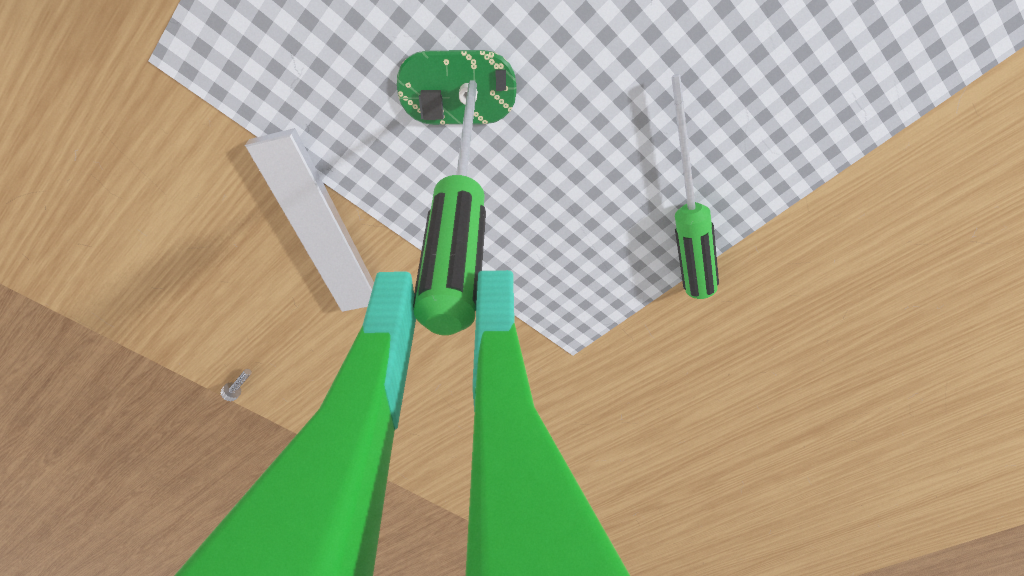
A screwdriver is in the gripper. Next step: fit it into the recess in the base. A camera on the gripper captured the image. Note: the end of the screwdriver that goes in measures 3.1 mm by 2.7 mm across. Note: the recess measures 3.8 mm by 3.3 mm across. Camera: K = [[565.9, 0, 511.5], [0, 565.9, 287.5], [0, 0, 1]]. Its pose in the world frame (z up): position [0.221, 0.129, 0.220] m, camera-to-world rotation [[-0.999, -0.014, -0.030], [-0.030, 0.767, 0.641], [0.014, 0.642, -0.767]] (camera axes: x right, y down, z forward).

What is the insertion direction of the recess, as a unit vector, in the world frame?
[0.00, 0.00, -1.00]

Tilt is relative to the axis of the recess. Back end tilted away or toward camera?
away

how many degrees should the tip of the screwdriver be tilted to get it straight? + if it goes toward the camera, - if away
-10°

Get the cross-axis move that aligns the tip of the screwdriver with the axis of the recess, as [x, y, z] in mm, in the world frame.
[1.9, 5.2, 0.0]

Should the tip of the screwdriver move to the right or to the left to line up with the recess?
Left

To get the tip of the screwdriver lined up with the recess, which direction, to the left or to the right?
Left

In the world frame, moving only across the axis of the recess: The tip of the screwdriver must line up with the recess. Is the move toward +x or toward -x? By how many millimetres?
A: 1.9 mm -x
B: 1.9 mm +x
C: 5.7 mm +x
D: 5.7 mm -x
B

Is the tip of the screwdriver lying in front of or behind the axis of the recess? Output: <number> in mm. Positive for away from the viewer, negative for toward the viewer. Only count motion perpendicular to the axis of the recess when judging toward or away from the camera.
-5.4

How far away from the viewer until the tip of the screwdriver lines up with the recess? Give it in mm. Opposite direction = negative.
5.4

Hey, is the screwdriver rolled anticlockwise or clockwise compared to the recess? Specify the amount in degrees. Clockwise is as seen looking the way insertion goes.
Can't tell exactly from this view: probably between 11 degrees clockwise and 17 degrees anticlockwise. A closer look or another angle would help.

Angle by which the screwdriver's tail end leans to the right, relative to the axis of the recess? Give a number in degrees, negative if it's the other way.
0
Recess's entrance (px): (467, 96)
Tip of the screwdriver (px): (472, 83)
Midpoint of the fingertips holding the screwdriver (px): (446, 293)
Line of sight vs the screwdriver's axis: 30 degrees
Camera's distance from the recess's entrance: 21.3 cm
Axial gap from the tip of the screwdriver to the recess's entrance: 1.5 mm
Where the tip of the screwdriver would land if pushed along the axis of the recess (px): (472, 82)
